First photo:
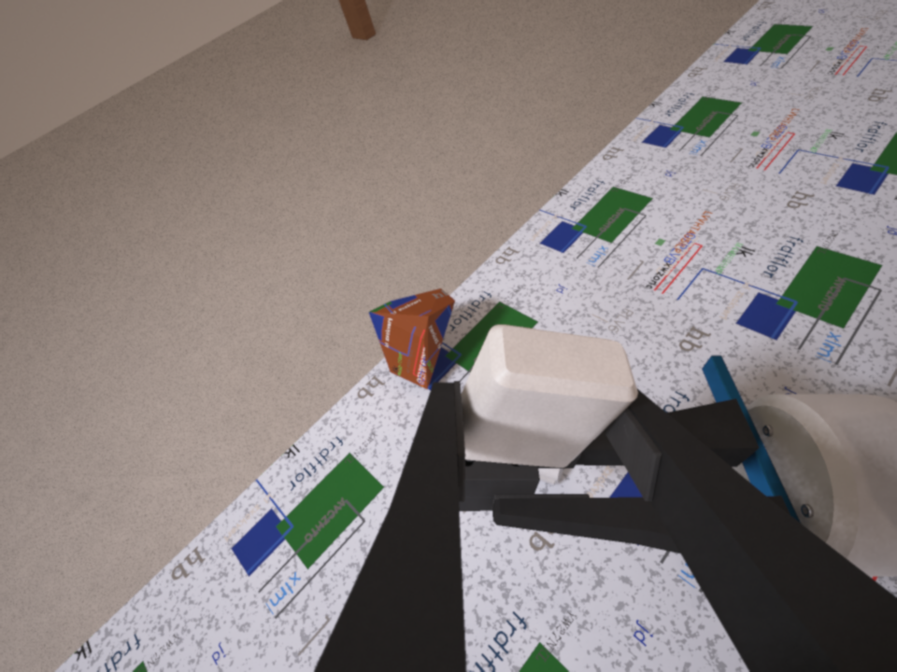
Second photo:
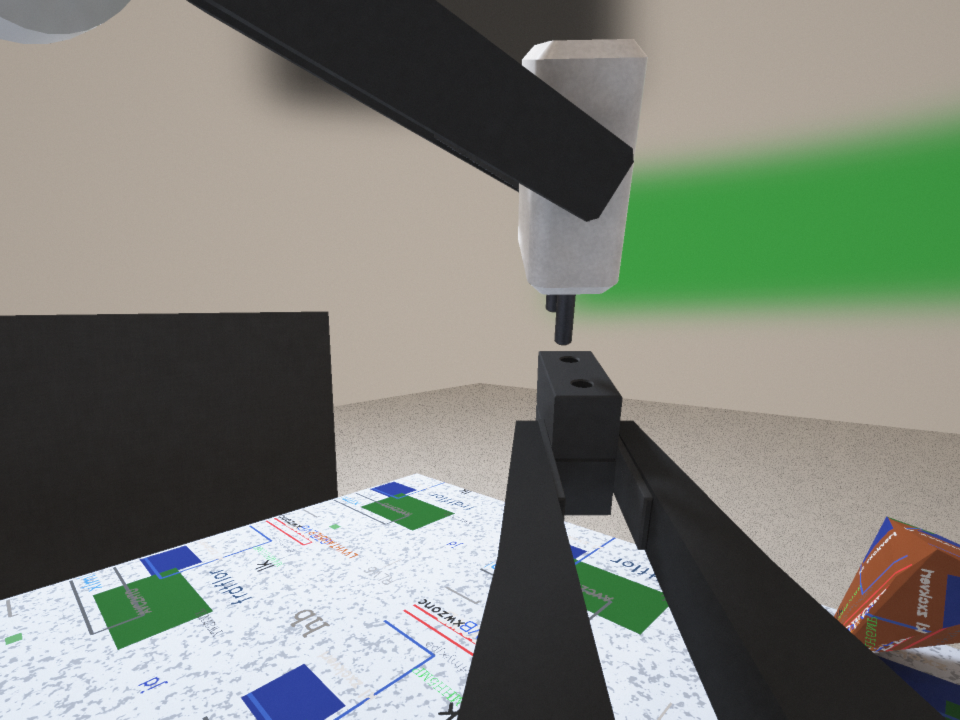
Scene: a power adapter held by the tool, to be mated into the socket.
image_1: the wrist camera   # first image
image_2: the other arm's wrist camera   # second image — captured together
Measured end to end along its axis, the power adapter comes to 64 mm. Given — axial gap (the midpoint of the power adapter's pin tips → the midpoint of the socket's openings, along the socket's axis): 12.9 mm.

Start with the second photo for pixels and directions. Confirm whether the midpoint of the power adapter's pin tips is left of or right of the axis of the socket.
Left
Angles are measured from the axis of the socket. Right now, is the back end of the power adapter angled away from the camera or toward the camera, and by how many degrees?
Toward the camera, 12 degrees
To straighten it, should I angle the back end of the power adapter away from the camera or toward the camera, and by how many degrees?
Away from the camera, 12 degrees
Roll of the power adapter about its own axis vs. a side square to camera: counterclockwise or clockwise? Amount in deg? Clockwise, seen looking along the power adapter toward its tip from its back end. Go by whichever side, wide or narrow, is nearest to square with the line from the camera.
Counterclockwise, 9 degrees
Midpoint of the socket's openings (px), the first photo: (491, 459)
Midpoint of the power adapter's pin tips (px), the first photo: (495, 458)
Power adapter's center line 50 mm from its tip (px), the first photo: (547, 384)
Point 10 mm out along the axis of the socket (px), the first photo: (494, 447)
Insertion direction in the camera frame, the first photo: [-0.01, 0.64, 0.77]
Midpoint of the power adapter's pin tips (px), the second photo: (557, 325)
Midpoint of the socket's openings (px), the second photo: (575, 370)
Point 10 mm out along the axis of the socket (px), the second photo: (577, 335)
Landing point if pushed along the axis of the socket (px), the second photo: (555, 370)
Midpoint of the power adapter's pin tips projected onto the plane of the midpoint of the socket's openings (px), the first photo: (492, 472)
